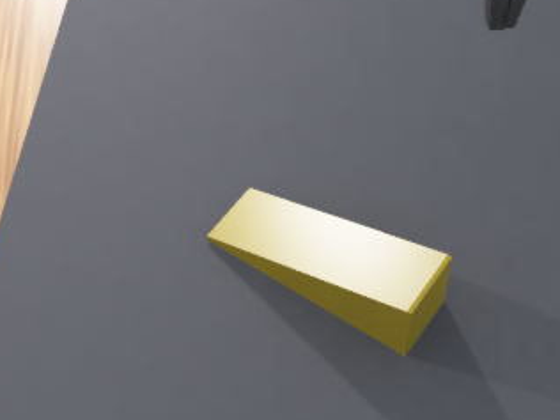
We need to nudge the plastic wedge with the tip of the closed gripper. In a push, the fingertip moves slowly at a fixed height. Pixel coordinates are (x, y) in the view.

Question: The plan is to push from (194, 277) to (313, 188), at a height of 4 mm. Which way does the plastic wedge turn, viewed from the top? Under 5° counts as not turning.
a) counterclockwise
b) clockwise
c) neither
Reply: b
